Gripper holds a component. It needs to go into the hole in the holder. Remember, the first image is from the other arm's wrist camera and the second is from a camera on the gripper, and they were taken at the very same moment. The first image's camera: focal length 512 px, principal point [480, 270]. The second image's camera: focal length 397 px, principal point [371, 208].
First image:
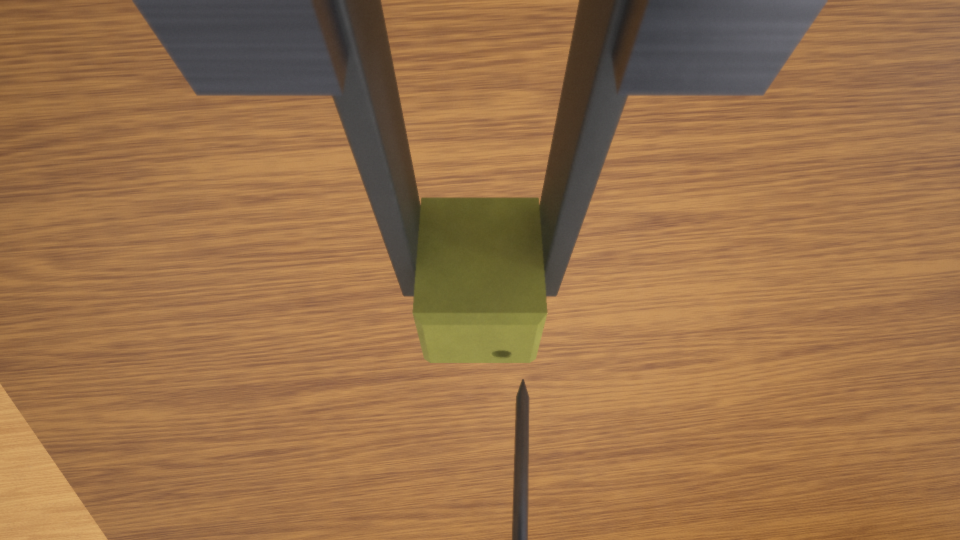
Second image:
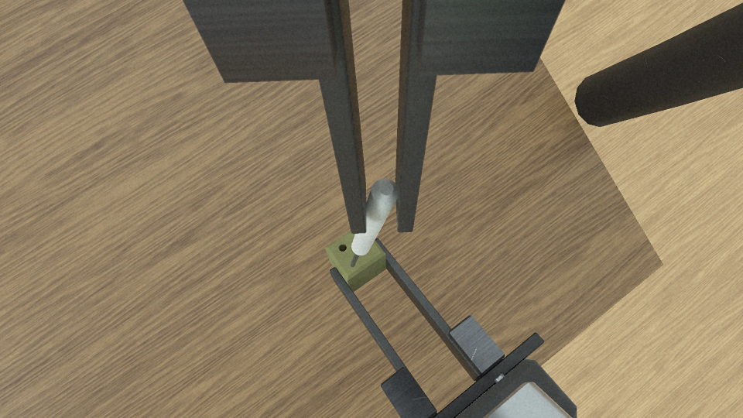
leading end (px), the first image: [523, 379]
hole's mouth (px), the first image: [501, 354]
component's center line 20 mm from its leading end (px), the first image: [520, 496]
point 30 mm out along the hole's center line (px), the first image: [504, 508]
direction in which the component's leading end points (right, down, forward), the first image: [0.07, -0.74, 0.67]
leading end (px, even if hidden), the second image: [351, 266]
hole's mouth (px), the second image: [342, 247]
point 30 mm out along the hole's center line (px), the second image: [336, 225]
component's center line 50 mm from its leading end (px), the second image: [363, 241]
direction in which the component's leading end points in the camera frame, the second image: [-0.13, 0.33, 0.93]
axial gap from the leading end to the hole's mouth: 10.8 mm
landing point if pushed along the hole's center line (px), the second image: [353, 272]
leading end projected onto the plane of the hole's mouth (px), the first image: [520, 324]
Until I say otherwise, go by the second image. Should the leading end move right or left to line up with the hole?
left
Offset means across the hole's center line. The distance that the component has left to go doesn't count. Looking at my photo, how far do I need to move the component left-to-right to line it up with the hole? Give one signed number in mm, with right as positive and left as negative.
-2.0 mm
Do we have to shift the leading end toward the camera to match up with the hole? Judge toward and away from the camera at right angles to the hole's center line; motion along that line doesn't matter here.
no
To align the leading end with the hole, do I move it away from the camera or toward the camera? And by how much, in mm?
away, 15.3 mm
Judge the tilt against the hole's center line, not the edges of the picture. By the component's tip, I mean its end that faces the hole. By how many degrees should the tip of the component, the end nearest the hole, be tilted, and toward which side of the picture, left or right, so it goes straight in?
7° to the right
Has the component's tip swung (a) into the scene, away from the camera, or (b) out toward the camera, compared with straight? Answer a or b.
a
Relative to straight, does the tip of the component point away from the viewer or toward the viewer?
away
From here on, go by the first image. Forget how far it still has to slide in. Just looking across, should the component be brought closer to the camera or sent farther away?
farther away
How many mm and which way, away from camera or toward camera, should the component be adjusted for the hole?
14.9 mm away from the camera.
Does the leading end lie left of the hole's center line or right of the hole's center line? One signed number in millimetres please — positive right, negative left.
4.1
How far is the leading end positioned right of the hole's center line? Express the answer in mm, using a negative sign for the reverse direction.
4.1
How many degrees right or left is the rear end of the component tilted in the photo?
4° left.
